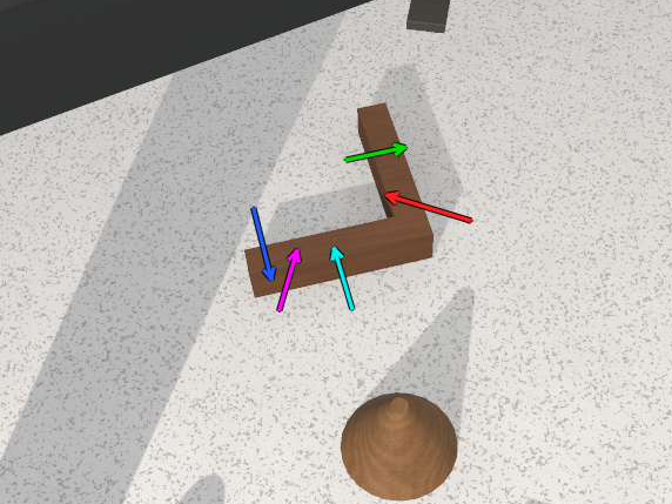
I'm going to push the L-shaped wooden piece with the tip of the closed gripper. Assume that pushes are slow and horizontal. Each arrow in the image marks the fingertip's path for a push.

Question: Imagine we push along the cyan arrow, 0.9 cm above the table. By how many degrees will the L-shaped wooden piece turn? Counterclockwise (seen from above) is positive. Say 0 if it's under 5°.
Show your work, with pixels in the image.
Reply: The push goes from [352, 308] to [334, 248].
In the image, it goes mostly up.
The center of mass is at [363, 214].
The push's line passes left of the center of mass.
Pushing up, left of the center of mass, turns it clockwise.
Answer: -12
